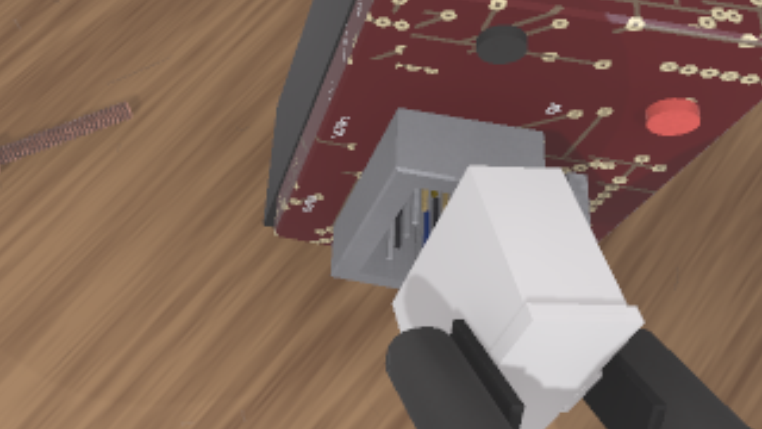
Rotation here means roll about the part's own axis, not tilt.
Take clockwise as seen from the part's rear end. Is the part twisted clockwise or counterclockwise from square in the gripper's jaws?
Clockwise
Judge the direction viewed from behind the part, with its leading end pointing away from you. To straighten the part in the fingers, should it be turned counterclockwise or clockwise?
Counterclockwise
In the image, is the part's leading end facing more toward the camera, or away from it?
Away
